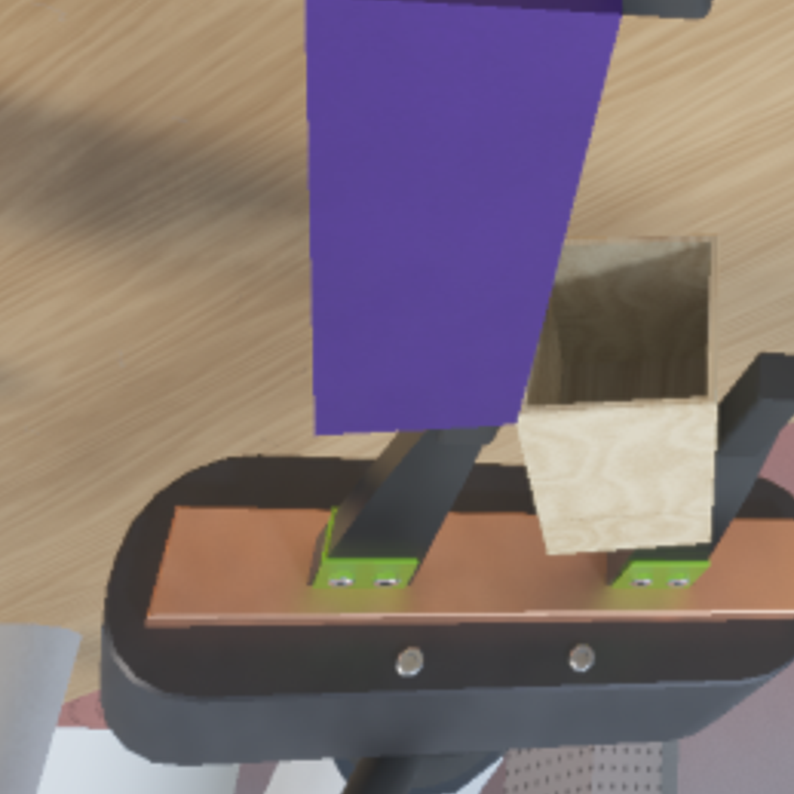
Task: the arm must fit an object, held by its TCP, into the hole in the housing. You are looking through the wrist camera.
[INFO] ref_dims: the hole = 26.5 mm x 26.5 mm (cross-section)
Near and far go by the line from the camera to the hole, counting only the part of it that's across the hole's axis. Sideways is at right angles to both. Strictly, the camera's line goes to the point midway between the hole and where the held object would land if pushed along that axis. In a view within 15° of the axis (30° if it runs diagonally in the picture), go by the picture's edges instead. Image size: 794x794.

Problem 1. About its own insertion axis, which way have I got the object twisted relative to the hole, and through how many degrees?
Counterclockwise, through 4.1 degrees.

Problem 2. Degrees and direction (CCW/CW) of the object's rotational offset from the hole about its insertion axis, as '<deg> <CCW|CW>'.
4.1 CCW

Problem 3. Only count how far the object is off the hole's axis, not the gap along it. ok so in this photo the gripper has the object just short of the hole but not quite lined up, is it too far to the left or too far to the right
too far to the left

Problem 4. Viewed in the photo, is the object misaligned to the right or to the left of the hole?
Left

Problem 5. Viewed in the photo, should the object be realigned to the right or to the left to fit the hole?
Right

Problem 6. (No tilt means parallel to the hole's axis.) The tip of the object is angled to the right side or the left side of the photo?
It is angled to the left side.
